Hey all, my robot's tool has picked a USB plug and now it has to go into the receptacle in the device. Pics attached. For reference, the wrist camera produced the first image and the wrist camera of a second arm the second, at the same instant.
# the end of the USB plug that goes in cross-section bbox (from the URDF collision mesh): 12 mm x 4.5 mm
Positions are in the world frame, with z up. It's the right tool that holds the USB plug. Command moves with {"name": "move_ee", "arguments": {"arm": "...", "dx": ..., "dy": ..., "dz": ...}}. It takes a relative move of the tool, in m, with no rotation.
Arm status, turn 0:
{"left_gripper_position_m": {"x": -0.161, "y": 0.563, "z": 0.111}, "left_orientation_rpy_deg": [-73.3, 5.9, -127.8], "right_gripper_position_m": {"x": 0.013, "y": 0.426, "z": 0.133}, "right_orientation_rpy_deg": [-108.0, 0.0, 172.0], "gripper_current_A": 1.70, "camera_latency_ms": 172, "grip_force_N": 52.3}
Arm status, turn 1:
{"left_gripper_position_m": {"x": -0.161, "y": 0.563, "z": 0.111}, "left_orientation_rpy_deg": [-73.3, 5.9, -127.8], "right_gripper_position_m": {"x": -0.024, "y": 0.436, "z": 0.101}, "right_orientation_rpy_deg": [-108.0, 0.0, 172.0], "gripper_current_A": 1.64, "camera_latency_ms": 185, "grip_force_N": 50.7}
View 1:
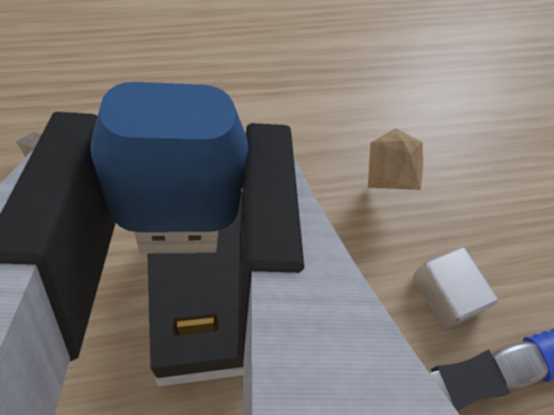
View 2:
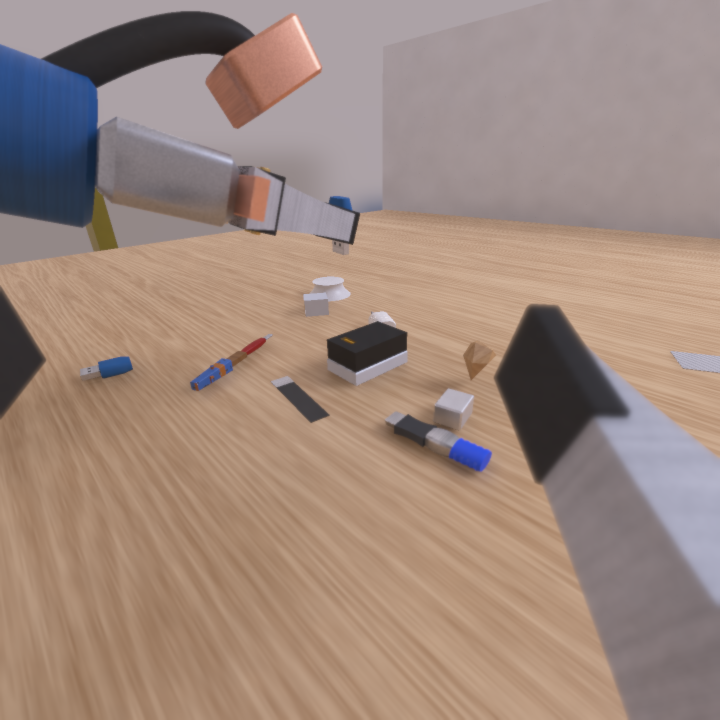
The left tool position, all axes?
{"x": -0.161, "y": 0.563, "z": 0.111}

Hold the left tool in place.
{"name": "move_ee", "arguments": {"arm": "left", "dx": 0.000, "dy": 0.000, "dz": 0.000}}
